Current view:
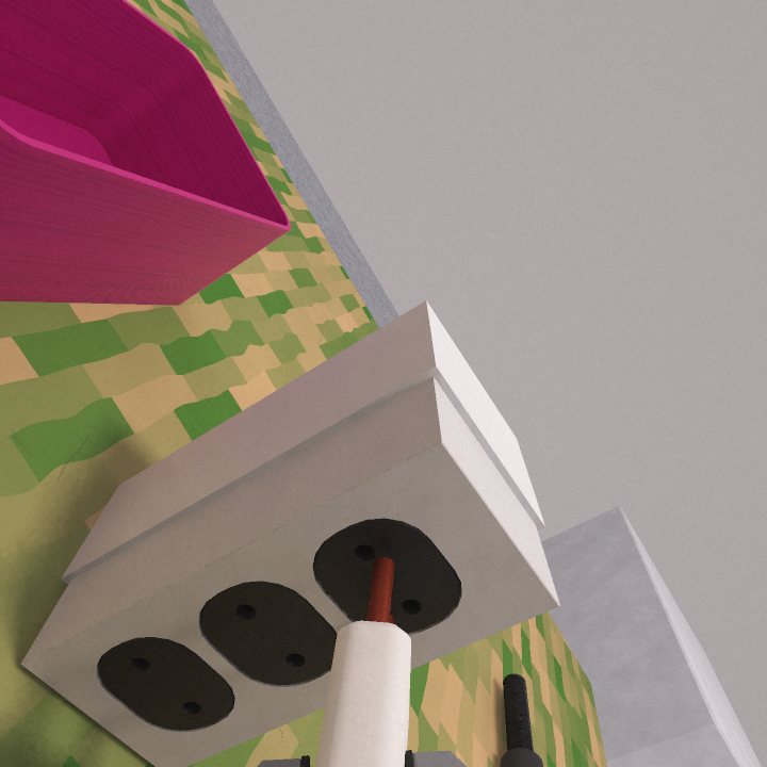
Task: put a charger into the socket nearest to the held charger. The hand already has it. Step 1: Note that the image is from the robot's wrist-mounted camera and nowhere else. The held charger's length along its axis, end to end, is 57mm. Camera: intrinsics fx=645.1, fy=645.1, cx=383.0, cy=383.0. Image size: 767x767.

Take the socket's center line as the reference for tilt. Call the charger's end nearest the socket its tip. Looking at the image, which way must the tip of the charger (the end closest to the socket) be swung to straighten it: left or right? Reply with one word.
left

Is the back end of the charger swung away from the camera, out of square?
Yes

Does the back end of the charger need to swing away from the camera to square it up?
No

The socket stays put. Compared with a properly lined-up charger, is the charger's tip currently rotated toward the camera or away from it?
The tip is rotated 7° toward the camera.

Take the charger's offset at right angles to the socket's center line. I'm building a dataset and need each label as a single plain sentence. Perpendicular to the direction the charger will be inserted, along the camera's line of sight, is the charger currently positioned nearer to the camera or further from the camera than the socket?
It is positioned further from the camera.

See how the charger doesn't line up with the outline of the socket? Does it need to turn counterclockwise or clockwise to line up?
counterclockwise

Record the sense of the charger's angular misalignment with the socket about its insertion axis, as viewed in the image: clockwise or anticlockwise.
clockwise

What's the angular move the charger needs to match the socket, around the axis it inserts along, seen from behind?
33 degrees counterclockwise

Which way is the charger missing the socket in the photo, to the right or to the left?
It's missing it to the left.

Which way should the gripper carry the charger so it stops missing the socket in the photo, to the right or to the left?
It should carry it to the right.

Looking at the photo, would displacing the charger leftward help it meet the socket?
No
